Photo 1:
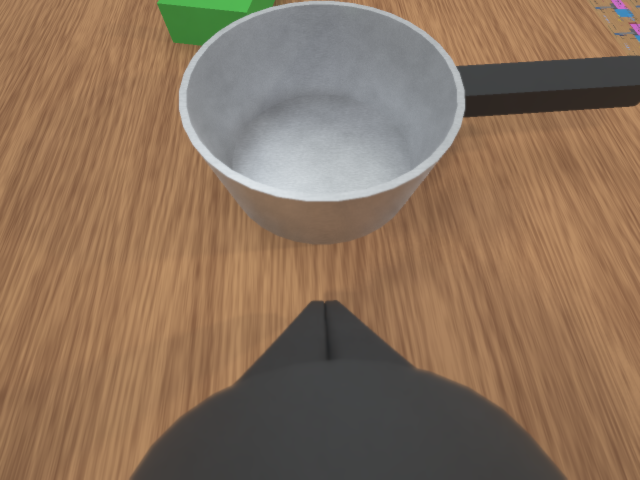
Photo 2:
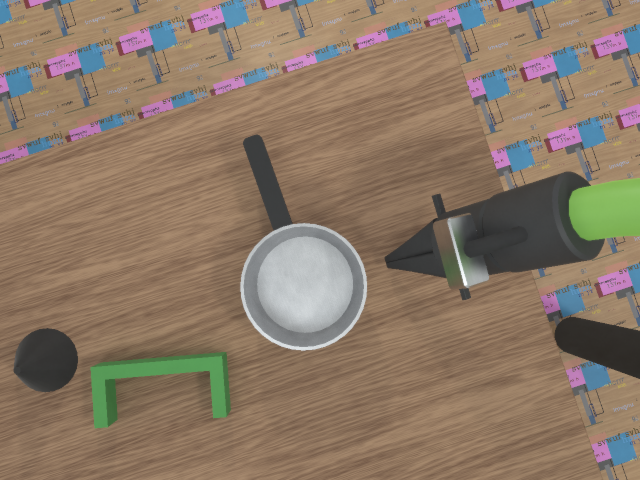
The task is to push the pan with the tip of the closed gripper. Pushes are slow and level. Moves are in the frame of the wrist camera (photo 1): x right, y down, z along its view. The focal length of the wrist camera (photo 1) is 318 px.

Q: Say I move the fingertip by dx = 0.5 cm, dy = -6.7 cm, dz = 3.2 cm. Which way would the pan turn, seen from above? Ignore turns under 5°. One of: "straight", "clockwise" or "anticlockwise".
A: straight

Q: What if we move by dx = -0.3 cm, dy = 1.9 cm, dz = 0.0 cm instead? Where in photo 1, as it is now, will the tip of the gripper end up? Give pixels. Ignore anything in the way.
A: [318, 347]

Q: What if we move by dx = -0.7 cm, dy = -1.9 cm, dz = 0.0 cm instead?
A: [309, 266]
